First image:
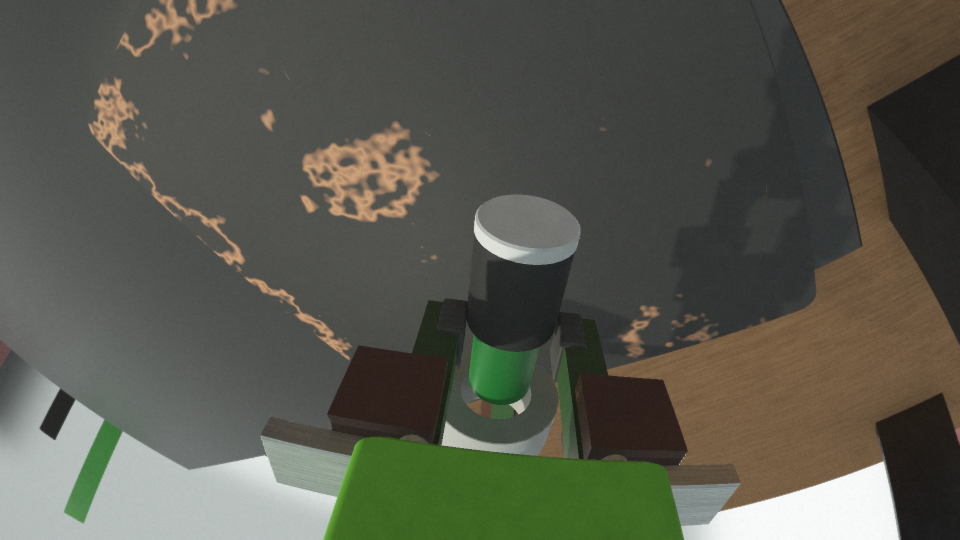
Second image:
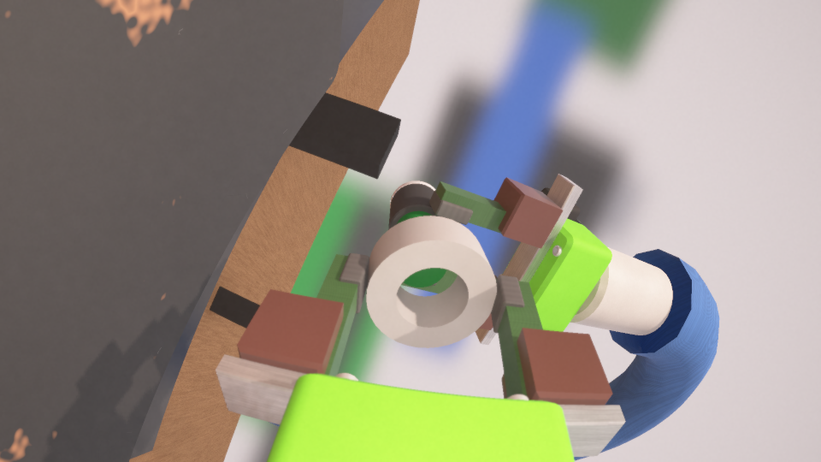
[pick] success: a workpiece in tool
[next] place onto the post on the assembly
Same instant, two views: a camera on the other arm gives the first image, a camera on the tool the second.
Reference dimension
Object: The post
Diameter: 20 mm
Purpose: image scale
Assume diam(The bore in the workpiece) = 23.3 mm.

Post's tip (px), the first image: (499, 380)
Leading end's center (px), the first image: (496, 390)
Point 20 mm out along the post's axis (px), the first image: (492, 414)
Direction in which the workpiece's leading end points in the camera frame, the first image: [0.10, -0.81, -0.57]
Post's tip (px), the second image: (420, 264)
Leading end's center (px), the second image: (426, 269)
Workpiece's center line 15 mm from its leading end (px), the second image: (431, 293)
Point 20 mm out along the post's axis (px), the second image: (423, 295)
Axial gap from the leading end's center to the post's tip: 3.0 mm
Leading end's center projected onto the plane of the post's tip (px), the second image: (426, 265)
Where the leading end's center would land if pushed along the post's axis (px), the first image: (497, 385)

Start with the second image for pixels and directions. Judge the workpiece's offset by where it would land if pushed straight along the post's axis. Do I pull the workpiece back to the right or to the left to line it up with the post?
left

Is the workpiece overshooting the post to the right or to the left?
right

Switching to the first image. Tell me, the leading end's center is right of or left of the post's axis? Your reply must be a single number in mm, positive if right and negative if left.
-0.3
